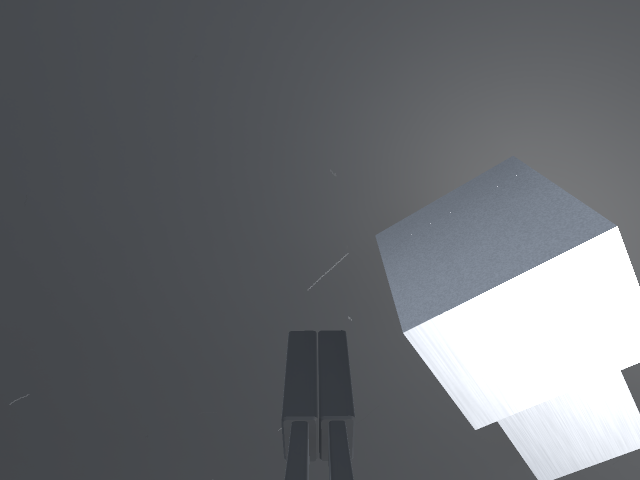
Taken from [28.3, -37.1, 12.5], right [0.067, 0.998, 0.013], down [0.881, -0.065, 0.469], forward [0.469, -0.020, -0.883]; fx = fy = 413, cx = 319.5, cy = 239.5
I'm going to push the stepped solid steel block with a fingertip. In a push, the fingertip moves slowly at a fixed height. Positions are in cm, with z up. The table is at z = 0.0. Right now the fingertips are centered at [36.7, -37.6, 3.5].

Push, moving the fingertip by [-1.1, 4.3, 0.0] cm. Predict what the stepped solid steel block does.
It slides, and turns clockwise by about 15° (seen from above).

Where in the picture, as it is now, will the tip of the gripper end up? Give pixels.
[469, 311]

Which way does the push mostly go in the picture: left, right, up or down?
right

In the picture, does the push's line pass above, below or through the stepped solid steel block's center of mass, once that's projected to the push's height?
Above it
